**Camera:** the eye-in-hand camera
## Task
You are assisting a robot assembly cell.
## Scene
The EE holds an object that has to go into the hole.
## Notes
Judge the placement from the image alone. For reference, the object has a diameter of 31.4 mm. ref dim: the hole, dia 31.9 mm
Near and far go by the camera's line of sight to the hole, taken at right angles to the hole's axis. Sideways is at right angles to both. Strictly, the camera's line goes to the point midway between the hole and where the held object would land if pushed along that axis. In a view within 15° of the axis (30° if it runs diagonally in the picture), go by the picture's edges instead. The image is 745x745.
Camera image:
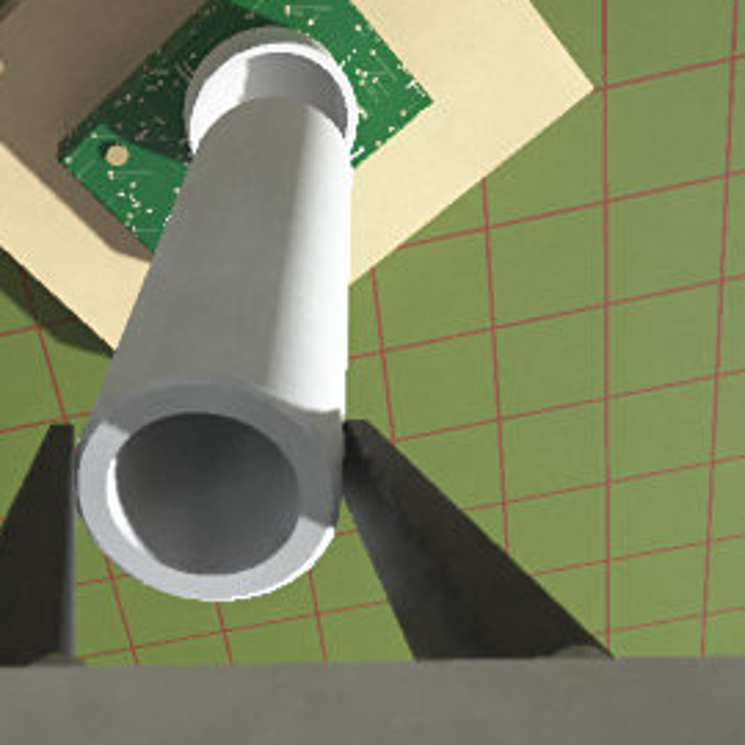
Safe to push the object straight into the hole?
No. Tilt the object's back end 10 deg to the right and 7 deg away from the viewer, pivoting on its leading end. Move the object 4.1 mm to the right and 0.9 mm toward the viewer. Then slide it straight in.
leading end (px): (270, 175)
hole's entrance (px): (272, 127)
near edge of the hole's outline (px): (244, 60)
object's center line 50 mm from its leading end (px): (250, 272)
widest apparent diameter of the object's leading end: 159 px
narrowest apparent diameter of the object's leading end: 152 px
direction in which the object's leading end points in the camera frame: [0.20, -0.50, 0.84]
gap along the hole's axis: 21.8 mm
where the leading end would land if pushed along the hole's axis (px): (256, 139)
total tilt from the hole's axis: 12 deg
